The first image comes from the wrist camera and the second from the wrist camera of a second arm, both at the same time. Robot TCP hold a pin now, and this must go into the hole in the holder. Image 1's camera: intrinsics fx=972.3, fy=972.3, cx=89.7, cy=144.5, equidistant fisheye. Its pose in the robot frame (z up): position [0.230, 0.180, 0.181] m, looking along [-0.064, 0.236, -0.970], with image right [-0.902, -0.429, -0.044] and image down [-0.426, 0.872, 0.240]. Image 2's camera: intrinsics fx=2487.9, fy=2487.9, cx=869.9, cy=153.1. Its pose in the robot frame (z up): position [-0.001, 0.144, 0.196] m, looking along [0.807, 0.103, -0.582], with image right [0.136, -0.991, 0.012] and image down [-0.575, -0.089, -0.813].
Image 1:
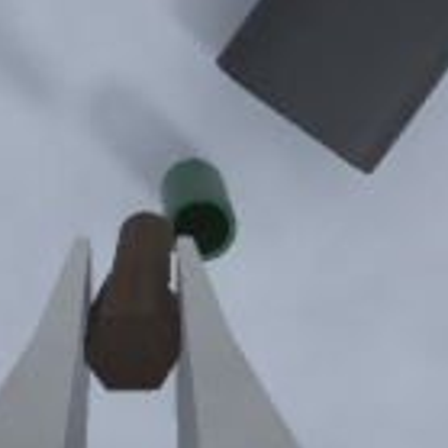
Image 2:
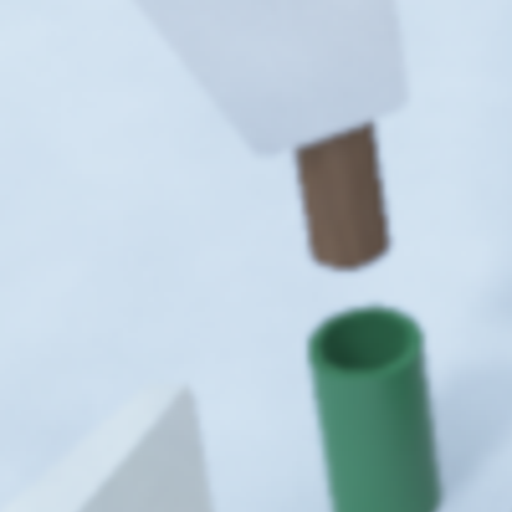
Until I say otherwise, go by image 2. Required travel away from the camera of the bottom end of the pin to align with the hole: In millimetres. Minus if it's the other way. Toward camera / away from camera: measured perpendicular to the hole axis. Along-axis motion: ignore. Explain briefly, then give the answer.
Image 2: tip at (351, 251), hole at (365, 342)
Image 1: tip at (145, 235), hole at (200, 228)
Let g be the gap along the axis, d the offset away from image 2's camera, and s the offset to the right in image 2
s ≈ -0.2 mm
In image 2 it looks 10.0 mm out along the axis: 0.78 g + 0.63 d = 10.0
In image 1 it looks -9.2 mm across the axis (right is positive): -0.96 d + 0.27 s = -9.2
Solving: g = 5.1 mm, d = 9.5 mm
So: -9.5

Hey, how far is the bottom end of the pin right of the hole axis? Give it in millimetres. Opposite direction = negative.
-0.2

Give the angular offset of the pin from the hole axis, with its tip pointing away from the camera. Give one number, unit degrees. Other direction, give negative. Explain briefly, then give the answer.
If it were straight, the pin would be seen about 53° from end-on
It's seen about 56° from end-on
Its rear end leans 56 - 53 = 3° away from the camera, so its tip points towards the camera
So: -3
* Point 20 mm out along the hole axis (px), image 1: (209, 270)
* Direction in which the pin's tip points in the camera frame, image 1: [0.10, -0.24, 0.96]
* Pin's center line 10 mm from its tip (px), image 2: (339, 175)
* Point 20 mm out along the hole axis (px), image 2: (344, 192)
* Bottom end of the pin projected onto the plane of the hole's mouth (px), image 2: (356, 288)
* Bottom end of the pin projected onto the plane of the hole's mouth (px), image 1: (145, 225)

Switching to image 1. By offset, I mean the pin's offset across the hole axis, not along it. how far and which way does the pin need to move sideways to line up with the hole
9.3 mm right

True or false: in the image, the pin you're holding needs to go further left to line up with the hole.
False

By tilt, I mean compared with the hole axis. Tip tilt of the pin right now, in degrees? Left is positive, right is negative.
-3°

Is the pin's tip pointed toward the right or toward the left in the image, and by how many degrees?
Toward the right, 3°
